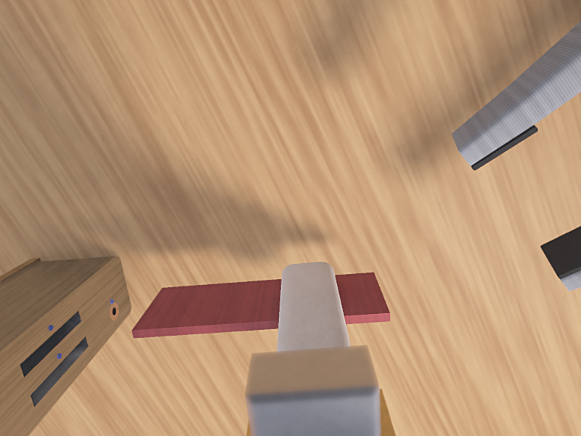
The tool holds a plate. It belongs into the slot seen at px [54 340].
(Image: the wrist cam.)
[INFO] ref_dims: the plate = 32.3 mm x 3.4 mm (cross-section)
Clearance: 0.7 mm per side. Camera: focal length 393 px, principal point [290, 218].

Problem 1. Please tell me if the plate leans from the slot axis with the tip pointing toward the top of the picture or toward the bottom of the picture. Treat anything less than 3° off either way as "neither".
neither

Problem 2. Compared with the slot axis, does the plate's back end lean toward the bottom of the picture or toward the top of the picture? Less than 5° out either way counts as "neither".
neither

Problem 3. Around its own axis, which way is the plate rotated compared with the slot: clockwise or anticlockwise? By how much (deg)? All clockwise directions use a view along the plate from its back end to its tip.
1.0° anticlockwise

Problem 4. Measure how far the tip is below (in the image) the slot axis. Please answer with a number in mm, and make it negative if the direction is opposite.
-8.9

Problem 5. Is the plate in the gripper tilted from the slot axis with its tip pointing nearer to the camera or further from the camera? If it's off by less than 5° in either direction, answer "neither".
neither

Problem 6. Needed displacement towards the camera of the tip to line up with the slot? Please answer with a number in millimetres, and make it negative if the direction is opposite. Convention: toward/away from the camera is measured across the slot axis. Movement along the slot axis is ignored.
14.0
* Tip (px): [148, 310]
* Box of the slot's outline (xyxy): [19, 310, 81, 377]
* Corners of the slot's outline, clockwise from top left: [19, 364], [78, 310], [81, 321], [24, 377]
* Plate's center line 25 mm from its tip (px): [210, 306]
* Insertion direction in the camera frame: [-0.99, 0.08, 0.07]
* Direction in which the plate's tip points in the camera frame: [-1.00, 0.08, 0.06]
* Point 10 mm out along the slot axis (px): [80, 338]
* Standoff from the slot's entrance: 29.0 mm
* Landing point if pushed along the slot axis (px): [79, 314]
